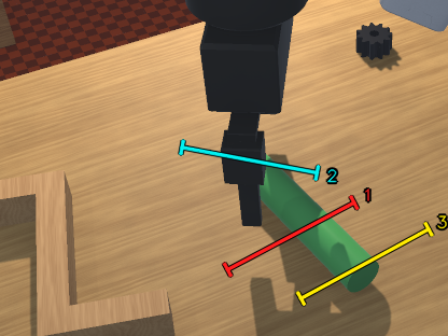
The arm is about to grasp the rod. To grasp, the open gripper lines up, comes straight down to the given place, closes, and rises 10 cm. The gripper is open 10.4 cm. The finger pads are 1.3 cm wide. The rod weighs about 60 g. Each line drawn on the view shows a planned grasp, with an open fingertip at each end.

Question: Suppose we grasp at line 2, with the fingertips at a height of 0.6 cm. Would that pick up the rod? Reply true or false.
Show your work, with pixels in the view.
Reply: Open fingertips: (182, 147) and (317, 172)
Way in: clear.
The fingers overlap it by 1.7 cm from their tips.
They only catch its edge, so the first finger pushes it aside.
Answer: false
